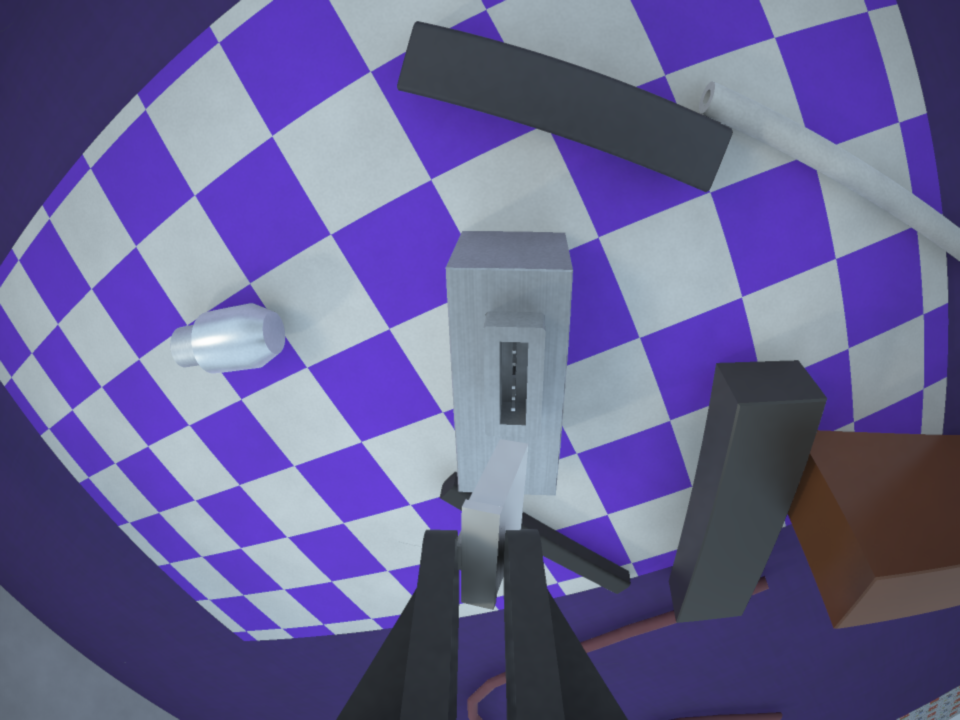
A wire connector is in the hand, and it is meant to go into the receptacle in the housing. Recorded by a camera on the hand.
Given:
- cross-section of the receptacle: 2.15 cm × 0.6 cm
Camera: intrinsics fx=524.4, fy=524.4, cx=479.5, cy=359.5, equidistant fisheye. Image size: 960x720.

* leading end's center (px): (511, 485)
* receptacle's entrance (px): (513, 385)
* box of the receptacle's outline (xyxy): [499, 341, 528, 425]
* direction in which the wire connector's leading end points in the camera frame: [0.28, -0.37, 0.89]
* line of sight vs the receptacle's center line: 33 degrees
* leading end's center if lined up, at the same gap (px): (509, 444)
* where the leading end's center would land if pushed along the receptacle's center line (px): (515, 423)
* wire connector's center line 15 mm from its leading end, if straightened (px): (507, 542)
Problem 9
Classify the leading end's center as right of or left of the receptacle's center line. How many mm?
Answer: 1.0 mm right
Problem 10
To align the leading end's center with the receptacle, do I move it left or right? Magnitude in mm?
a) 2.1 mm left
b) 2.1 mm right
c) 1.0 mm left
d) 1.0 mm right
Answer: c
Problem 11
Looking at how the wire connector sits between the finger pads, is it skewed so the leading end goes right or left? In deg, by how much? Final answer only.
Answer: 16 degrees right
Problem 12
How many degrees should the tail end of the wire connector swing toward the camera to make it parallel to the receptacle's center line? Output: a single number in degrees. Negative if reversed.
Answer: -7
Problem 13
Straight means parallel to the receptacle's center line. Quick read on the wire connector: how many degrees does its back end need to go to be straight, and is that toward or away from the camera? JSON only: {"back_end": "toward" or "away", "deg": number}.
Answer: {"back_end": "away", "deg": 7}
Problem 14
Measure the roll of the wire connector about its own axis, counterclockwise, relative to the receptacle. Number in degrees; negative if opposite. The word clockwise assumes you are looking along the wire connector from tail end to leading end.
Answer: -1
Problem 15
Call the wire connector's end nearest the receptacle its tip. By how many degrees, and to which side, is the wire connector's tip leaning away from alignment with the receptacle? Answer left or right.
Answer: 11 degrees, right
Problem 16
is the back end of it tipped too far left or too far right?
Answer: left
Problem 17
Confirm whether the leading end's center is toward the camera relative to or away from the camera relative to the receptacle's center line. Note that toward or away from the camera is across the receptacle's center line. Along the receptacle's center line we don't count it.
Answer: away
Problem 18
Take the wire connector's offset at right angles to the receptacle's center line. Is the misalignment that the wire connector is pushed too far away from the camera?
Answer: Yes
